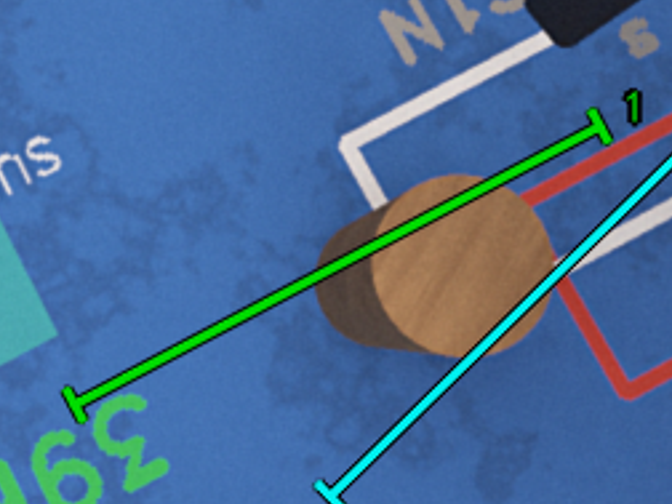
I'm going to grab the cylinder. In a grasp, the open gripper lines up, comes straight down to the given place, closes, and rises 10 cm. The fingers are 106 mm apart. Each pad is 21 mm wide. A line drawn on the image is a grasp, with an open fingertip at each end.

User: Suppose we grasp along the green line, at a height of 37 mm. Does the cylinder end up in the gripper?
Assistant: Yes.
